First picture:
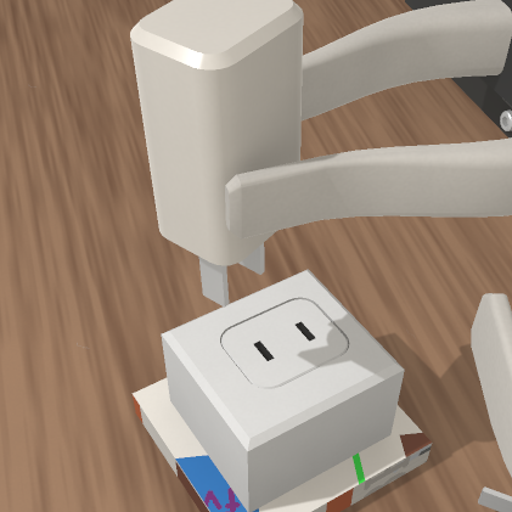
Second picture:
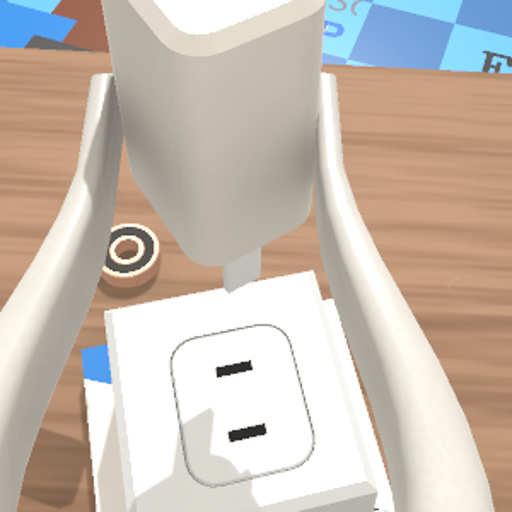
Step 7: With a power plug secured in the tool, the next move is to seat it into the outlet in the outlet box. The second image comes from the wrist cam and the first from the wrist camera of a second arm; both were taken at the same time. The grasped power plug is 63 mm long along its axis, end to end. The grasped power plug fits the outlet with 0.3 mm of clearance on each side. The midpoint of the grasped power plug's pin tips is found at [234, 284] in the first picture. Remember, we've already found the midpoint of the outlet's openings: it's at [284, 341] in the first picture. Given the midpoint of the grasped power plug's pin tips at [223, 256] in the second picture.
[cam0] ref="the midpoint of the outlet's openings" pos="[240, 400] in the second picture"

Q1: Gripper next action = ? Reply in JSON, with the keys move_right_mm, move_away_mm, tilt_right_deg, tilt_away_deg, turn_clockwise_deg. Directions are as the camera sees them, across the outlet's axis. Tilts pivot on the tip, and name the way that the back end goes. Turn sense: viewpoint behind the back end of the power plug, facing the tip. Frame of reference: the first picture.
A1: {"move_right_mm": 12.1, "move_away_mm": 7.2, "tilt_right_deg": 1, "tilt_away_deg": 0, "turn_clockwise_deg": 20}
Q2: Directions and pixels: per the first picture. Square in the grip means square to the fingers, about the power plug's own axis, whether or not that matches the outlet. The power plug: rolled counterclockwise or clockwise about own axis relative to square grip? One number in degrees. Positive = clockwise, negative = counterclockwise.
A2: -32
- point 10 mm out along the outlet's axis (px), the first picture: [285, 314]
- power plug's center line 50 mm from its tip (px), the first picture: [221, 83]
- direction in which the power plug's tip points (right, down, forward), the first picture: [0.01, 0.65, 0.76]
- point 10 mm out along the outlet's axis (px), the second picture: [239, 376]
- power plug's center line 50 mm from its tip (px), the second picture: [211, 40]
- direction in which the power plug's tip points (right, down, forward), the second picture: [-0.04, 0.66, 0.75]
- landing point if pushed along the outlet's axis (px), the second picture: [228, 332]
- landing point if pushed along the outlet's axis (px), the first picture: [236, 362]
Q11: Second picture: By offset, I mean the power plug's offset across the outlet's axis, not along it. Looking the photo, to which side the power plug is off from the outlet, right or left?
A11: Left
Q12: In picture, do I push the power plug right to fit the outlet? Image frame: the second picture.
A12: Yes
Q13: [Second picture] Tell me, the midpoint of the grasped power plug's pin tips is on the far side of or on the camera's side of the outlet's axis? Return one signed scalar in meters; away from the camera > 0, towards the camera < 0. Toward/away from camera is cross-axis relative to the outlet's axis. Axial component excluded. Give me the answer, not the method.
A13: +0.0140
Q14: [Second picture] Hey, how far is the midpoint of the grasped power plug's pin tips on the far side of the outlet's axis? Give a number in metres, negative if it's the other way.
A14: +0.0140
